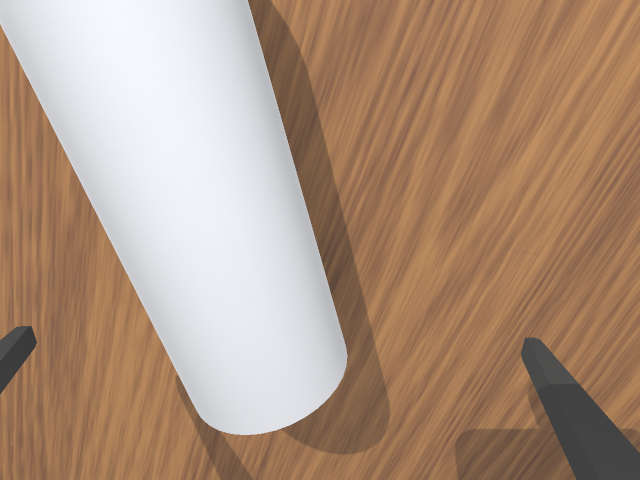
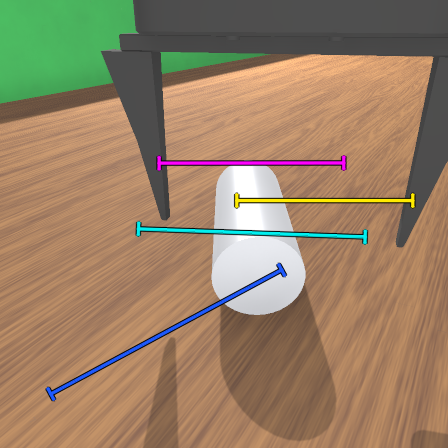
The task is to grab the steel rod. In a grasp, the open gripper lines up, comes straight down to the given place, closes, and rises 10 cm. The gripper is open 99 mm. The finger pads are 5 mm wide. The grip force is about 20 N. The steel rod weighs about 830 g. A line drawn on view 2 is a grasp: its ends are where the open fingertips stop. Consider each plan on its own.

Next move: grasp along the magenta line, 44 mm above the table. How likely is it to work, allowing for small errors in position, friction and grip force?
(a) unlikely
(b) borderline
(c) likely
a

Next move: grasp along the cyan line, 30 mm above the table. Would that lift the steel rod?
No

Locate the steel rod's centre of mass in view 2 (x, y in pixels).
(251, 225)
